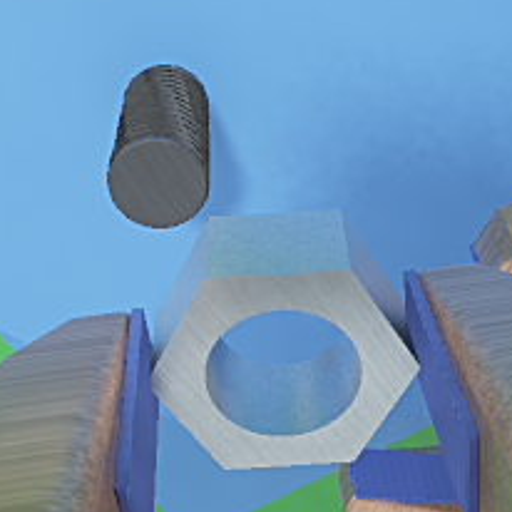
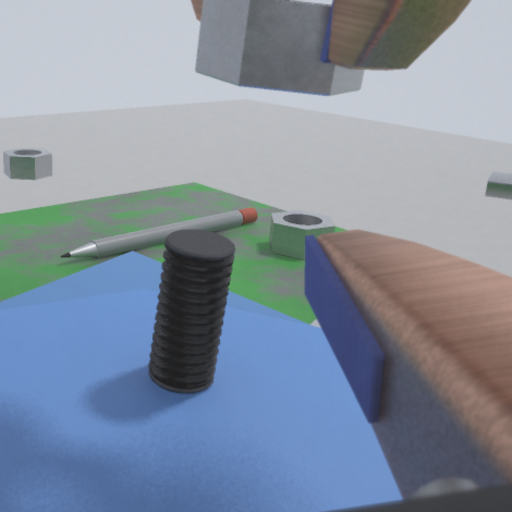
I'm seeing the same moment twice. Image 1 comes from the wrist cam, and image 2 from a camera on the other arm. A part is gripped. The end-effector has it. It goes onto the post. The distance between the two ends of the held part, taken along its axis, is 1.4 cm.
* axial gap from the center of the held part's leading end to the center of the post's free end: 37.8 mm

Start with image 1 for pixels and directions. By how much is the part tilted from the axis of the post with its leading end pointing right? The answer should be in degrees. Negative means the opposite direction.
2

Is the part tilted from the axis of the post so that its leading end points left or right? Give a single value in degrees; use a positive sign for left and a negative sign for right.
-2
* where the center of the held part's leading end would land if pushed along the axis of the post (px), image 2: [242, 273]
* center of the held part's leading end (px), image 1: [280, 307]
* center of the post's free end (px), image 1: [158, 185]
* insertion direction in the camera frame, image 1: [-0.09, -0.52, 0.85]
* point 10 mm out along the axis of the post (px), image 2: [207, 198]
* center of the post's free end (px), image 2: [200, 241]

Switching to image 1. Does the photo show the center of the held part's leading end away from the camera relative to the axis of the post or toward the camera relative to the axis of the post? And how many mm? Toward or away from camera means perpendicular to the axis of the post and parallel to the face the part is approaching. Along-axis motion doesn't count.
2.0 mm toward

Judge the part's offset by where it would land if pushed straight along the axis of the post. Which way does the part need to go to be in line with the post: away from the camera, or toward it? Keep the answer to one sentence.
It needs to go away from the camera.
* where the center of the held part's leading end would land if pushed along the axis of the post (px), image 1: [264, 174]
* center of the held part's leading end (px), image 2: [277, 81]
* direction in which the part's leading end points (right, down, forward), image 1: [-0.05, -0.53, 0.85]
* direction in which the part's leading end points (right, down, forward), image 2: [-0.10, 0.93, 0.37]
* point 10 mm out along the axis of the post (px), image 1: [155, 215]
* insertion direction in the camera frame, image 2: [-0.12, 0.91, 0.40]
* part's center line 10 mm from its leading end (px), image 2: [286, 22]
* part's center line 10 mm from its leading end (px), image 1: [282, 356]

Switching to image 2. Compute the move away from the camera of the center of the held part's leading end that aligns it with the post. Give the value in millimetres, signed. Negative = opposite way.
13.2

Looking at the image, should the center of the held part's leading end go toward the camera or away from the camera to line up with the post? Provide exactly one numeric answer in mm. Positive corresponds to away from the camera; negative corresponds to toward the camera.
13.2

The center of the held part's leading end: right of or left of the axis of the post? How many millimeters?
9.6 mm right
